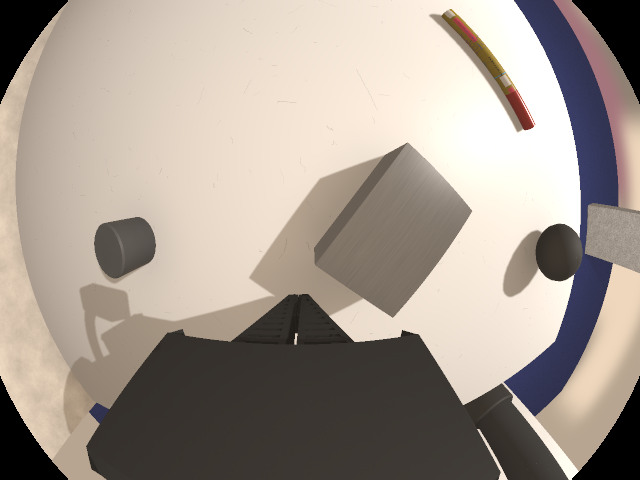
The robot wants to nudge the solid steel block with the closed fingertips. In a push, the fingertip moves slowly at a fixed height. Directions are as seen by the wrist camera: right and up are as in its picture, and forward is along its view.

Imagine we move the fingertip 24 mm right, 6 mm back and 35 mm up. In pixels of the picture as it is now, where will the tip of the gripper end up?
(337, 250)

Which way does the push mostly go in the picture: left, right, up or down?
up

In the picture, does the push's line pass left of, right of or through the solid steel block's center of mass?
Left of it

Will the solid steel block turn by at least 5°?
Yes.

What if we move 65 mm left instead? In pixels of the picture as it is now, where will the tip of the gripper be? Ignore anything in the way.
(211, 297)
